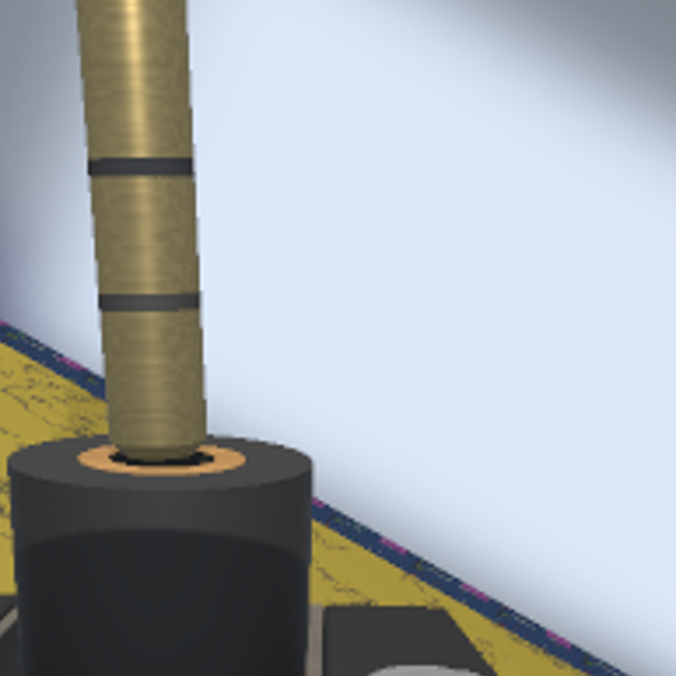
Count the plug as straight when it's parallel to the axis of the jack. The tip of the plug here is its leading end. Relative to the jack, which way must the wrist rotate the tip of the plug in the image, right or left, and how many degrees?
Left, 2 degrees
